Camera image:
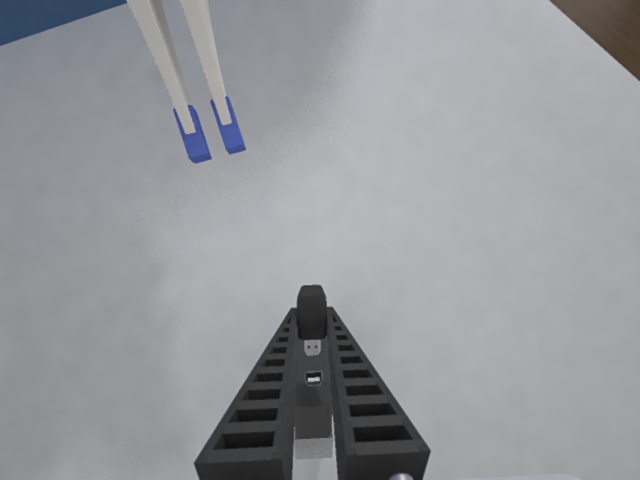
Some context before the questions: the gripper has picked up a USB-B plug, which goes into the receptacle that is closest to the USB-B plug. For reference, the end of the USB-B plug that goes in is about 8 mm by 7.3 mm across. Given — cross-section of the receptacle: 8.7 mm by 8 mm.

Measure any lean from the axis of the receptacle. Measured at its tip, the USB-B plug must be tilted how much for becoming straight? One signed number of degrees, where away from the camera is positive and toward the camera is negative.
-2°
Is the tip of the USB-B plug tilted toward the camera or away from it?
away
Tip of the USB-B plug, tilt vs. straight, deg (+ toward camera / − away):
-2°
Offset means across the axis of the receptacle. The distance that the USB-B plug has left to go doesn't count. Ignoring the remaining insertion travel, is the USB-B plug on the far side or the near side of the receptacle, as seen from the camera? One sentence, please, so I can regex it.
It is on the near side.
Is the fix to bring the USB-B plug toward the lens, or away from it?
Away from the lens, 4.3 mm.
